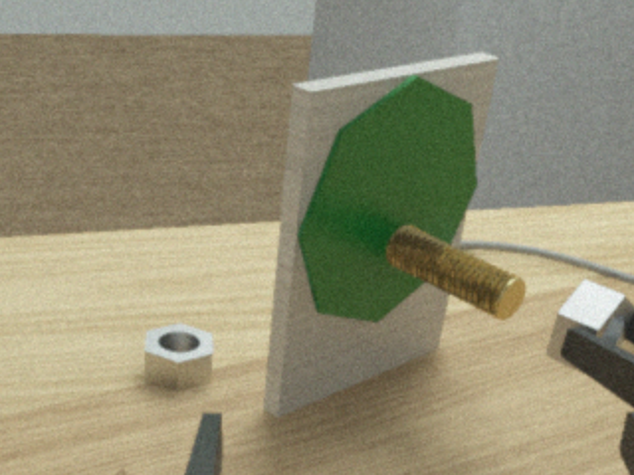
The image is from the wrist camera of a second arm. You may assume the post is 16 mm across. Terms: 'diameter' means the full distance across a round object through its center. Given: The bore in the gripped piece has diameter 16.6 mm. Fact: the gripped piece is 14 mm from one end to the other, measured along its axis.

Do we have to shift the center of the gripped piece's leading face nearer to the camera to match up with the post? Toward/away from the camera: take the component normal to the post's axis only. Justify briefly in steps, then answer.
Leading end at (570, 322), post at (512, 300)
Gap along the axis ≈ 23.6 mm
Pushed straight on, it lands at (511, 293)
Its miss has a component of 4.1 px nearer to the camera
Scale that way ≈ 1.42 px/mm
Offset = 4.1 / 1.42 = 2.9 mm
So: No

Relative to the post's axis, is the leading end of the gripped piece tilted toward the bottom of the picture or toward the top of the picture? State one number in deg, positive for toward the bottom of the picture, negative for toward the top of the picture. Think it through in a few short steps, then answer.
Leading end at (570, 322)
10 mm back along its center line: (599, 334)
If it were straight, that would be at (597, 335)
The difference has a component of 1.7 px toward the top of the picture
At about 3.3 px/mm, that's 1.7 / 3.3 = 0.5 mm
Its rear end leans asin(0.5 / 10) = 3° that way, so its leading end points toward the bottom of the picture
So: 3

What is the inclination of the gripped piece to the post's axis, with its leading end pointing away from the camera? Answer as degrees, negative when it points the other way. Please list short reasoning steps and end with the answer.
Leading end at (570, 322)
10 mm back along its center line: (599, 334)
If it were straight, that would be at (597, 335)
The difference has a component of 1.1 px further from the camera
At about 1.27 px/mm, that's 1.1 / 1.27 = 0.9 mm
Its rear end leans asin(0.9 / 10) = 5° that way, so its leading end points nearer to the camera
So: -5

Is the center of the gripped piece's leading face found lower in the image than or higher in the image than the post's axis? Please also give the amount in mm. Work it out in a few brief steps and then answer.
Leading end at (570, 322), post at (512, 300)
Gap along the axis ≈ 23.6 mm
Pushed straight on, it lands at (511, 293)
Its miss has a component of 5.7 px toward the top of the picture
Scale that way ≈ 3.08 px/mm
Offset = 5.7 / 3.08 = 1.9 mm
So: Higher, 1.9 mm

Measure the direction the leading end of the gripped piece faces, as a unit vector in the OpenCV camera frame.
[-0.72, -0.44, 0.53]
